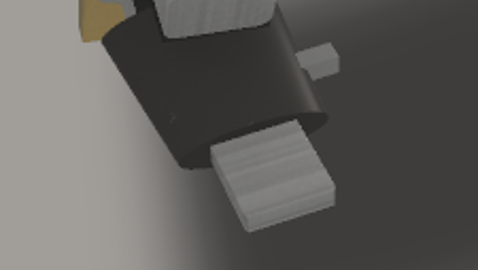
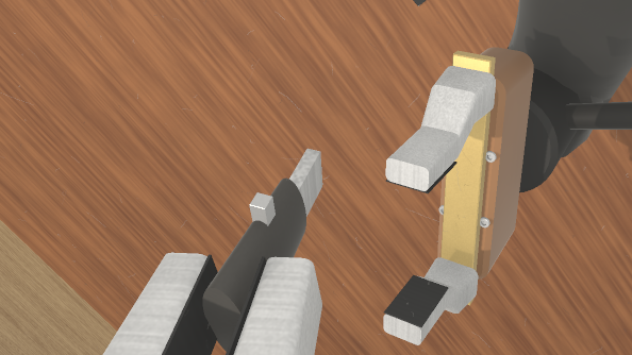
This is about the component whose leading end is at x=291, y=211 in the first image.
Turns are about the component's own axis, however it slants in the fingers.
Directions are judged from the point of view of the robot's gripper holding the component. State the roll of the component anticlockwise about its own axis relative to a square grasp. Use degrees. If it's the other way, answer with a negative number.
-6
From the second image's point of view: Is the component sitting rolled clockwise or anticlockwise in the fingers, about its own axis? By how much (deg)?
Clockwise, 6°
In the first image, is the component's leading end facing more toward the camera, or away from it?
Toward
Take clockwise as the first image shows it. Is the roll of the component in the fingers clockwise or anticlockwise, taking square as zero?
Anticlockwise
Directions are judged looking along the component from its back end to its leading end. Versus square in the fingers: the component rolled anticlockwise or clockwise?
Clockwise
